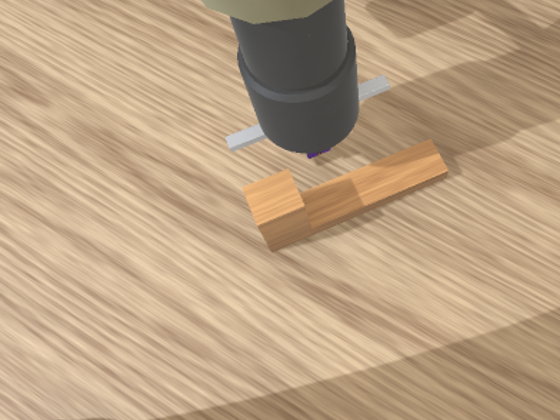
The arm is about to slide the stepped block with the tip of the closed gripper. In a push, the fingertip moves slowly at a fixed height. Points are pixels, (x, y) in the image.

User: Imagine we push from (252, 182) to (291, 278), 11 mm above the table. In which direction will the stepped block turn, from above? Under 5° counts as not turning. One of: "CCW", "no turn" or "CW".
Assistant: CCW
